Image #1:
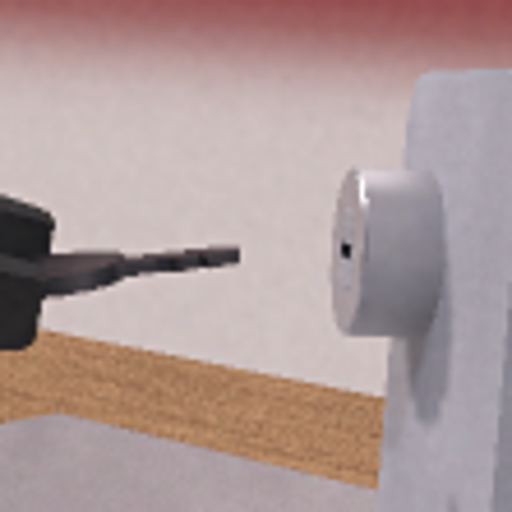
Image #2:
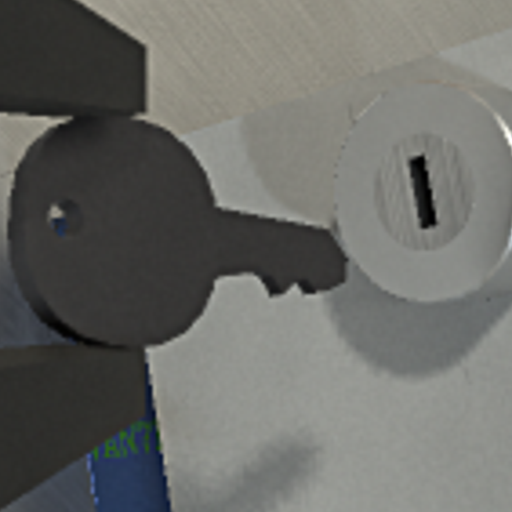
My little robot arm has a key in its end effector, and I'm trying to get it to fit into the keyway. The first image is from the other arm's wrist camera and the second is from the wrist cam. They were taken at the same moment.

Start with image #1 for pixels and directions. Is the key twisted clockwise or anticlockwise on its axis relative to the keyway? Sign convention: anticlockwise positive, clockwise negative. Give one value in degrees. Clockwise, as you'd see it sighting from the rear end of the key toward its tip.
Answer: -3

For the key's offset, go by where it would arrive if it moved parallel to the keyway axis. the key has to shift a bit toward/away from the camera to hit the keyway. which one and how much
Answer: away, 8.8 mm

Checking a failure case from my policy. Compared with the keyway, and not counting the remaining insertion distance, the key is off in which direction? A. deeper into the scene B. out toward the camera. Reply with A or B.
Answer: B

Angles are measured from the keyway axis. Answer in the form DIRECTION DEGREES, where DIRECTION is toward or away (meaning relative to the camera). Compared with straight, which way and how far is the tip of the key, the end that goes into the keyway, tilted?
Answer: toward 13

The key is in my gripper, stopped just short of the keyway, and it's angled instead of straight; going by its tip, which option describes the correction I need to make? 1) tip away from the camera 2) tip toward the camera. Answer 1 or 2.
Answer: 1

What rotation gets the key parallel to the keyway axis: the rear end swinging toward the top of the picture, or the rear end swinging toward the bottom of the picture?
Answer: up

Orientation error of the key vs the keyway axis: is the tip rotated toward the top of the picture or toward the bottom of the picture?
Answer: up
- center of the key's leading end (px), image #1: (239,255)
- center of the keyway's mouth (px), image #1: (346,250)
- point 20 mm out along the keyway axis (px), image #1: (225,244)
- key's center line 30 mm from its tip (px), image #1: (54,275)
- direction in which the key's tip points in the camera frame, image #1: [0.98, -0.11, -0.14]
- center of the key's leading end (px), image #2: (341,271)
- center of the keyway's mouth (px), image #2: (422,192)
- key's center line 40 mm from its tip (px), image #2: (38,217)
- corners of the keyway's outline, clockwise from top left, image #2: (407,159), (424,154), (438,225), (420,229)
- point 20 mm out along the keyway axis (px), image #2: (326,192)
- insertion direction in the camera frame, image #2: [0.65, -0.01, 0.76]
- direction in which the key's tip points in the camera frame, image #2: [0.79, 0.15, 0.59]
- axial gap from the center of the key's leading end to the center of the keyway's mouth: 18.7 mm
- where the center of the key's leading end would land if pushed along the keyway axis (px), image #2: (430,264)
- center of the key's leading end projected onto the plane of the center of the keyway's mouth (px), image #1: (356,261)
